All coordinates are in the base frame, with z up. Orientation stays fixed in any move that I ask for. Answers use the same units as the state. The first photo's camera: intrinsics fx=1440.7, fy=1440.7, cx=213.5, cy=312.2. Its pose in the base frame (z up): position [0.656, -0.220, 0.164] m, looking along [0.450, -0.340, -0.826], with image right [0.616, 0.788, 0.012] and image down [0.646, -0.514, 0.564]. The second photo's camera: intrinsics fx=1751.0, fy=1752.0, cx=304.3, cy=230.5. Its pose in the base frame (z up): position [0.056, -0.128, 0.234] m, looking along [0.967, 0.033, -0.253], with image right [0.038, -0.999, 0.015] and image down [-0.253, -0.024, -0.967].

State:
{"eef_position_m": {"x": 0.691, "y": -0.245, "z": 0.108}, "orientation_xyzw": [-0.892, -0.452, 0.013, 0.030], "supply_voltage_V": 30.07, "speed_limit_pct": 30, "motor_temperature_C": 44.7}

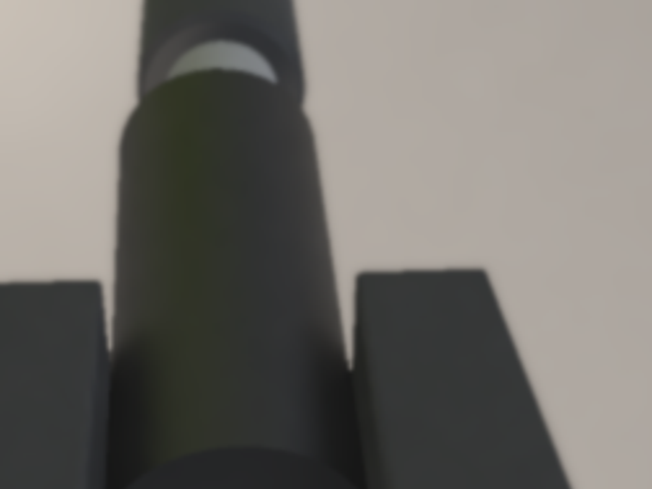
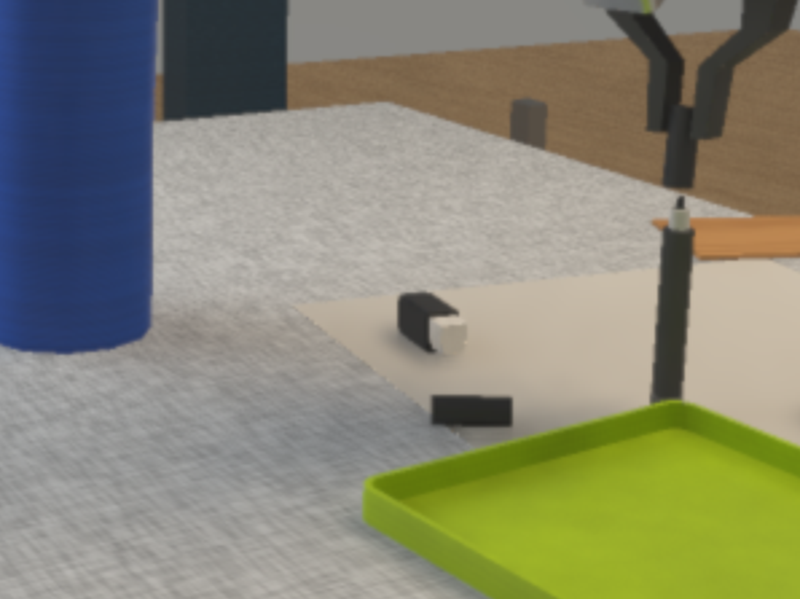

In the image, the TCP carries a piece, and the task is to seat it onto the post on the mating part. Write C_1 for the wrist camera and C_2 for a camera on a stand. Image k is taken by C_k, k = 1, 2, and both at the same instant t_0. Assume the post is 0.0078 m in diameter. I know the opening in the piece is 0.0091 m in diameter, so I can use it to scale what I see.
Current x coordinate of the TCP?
0.691 m
